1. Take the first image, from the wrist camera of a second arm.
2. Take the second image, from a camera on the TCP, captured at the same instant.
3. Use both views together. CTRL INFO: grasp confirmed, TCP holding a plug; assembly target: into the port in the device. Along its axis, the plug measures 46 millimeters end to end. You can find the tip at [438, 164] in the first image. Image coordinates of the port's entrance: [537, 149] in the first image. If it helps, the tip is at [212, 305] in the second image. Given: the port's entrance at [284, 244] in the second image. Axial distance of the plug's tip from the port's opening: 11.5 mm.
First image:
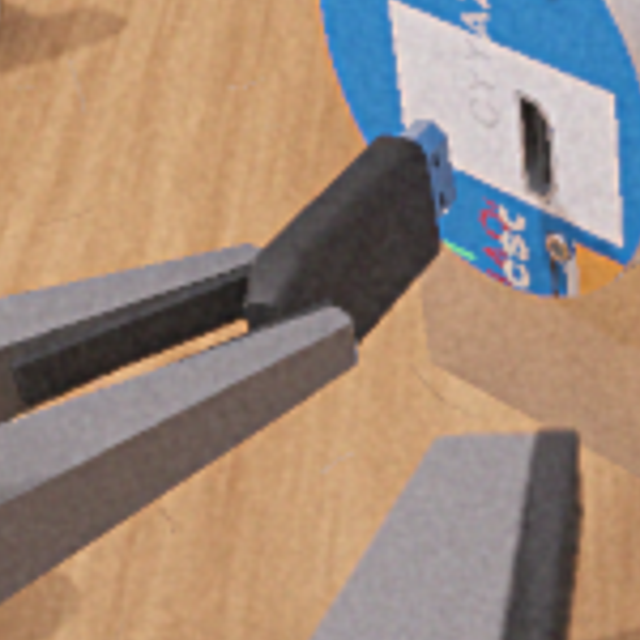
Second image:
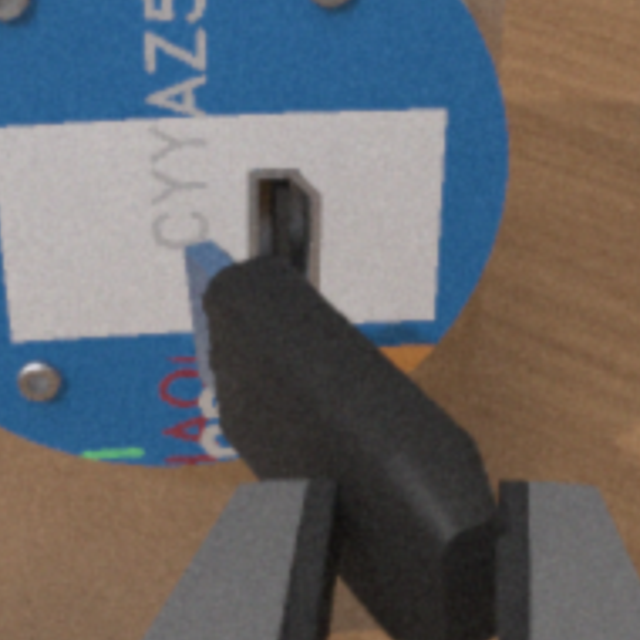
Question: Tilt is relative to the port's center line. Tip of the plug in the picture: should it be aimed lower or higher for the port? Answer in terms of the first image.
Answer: lower
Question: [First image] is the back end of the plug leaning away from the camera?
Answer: no
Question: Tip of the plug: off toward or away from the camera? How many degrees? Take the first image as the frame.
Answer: Away, 18°
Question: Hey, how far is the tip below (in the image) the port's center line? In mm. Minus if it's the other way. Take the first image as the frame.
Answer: -4.7
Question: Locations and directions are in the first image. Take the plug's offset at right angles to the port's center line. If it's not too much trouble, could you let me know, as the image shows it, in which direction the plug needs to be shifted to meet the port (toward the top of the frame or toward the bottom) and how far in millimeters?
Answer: Toward the bottom of the frame, 4.7 mm
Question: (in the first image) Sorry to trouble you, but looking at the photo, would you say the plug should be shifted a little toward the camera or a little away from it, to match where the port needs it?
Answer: toward
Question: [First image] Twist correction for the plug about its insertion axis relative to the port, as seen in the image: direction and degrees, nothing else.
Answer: clockwise 4°
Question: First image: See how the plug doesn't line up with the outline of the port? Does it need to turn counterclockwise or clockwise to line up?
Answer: clockwise
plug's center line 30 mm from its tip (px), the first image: [333, 275]
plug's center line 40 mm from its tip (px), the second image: [428, 540]
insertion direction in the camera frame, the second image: [-0.20, -0.59, 0.78]
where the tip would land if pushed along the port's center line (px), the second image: [207, 247]
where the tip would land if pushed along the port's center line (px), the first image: [498, 132]
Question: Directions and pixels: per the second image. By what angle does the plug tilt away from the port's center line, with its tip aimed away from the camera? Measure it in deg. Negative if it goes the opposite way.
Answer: -1
